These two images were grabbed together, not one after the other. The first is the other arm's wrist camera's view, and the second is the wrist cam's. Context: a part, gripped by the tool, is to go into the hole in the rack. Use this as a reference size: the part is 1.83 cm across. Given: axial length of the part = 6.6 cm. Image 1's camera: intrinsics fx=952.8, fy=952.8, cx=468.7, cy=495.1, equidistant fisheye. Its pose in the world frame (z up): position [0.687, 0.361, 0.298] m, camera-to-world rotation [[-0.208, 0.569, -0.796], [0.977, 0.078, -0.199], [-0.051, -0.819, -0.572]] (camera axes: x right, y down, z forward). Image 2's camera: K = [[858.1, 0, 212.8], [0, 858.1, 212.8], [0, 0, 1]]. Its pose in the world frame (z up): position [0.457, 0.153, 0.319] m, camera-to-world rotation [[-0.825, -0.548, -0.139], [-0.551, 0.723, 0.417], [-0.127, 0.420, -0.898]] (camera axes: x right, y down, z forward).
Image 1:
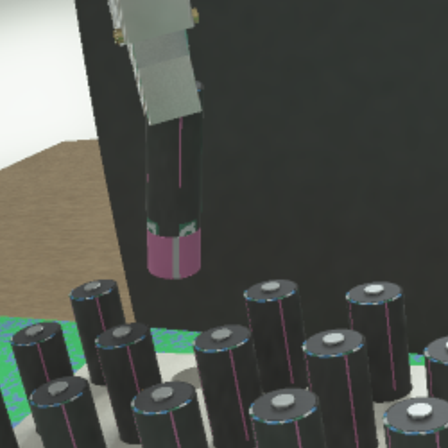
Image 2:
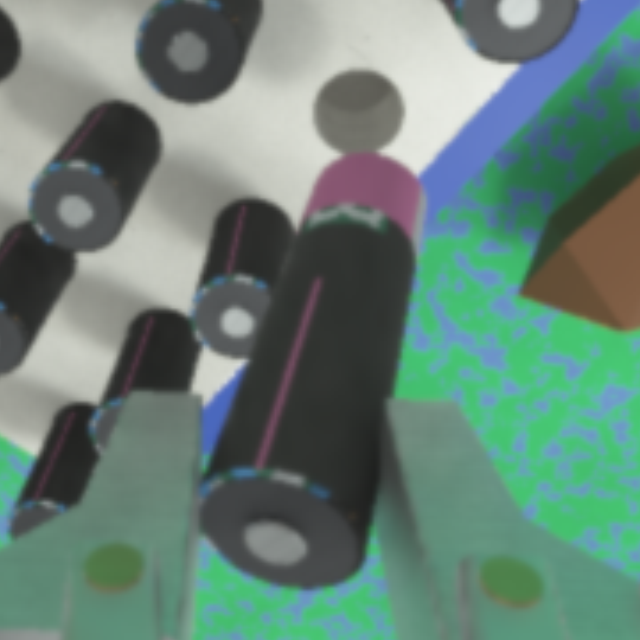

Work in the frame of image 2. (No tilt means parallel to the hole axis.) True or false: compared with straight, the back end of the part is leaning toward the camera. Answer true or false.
false
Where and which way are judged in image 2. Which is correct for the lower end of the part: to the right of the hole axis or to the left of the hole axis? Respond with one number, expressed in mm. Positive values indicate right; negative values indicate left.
+0.6
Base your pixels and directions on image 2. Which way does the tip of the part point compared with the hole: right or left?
Right
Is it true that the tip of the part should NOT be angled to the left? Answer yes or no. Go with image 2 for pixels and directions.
no
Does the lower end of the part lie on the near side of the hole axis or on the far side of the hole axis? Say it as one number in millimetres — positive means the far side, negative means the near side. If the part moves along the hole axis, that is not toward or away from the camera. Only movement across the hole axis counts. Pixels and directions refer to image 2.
+0.7
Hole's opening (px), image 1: (195, 377)
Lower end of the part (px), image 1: (174, 267)
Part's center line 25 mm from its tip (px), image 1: (173, 200)
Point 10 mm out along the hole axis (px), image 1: (190, 353)
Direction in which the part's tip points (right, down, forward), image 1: [-0.15, 0.75, 0.64]
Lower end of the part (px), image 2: (368, 200)
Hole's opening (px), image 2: (358, 113)
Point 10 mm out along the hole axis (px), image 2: (359, 129)
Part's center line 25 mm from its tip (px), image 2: (342, 294)
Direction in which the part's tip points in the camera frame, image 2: [0.29, -0.53, 0.80]
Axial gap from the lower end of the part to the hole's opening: 42.6 mm
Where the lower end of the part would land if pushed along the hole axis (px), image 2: (361, 116)
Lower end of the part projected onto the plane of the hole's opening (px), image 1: (196, 376)
